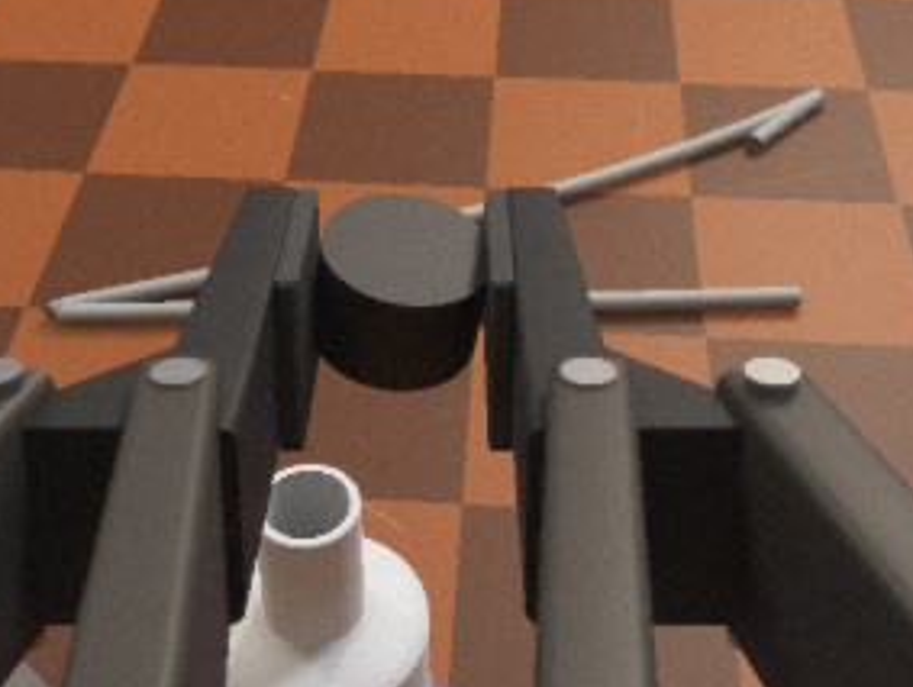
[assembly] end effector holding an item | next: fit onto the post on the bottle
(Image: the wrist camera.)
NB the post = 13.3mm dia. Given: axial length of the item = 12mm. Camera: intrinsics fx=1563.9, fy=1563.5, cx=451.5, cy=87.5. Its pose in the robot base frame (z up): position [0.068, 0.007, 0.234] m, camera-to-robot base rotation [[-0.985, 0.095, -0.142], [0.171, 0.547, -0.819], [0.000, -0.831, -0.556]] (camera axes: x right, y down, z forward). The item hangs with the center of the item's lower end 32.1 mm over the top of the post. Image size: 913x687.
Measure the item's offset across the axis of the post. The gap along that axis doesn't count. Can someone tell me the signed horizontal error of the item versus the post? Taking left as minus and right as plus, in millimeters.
+11 mm
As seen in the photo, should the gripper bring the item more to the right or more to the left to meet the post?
It should bring it more to the left.
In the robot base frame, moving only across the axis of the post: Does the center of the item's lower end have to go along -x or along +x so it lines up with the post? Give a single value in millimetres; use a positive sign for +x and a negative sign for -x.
10
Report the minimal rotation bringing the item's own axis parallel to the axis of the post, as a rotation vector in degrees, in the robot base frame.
[1, 9, 0]
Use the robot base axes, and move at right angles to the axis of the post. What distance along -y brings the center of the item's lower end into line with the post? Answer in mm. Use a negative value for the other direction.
6
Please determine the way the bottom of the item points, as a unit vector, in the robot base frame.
[0.15, -0.02, -0.99]
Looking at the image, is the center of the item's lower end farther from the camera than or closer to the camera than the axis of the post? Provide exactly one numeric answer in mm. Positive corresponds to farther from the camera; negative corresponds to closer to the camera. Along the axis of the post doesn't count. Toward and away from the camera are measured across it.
-5
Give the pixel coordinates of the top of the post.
(306, 503)
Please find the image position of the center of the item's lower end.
(392, 333)
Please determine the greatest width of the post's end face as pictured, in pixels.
109 px
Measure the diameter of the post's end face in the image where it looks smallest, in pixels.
83 px
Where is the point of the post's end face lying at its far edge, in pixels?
(305, 463)
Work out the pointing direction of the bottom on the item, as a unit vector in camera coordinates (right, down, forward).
[-0.15, 0.82, 0.54]
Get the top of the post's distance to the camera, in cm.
20.0 cm
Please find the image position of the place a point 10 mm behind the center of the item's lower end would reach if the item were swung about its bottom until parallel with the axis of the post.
(390, 262)
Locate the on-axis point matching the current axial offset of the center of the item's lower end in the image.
(291, 307)
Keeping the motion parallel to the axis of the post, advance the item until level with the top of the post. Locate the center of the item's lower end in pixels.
(397, 531)
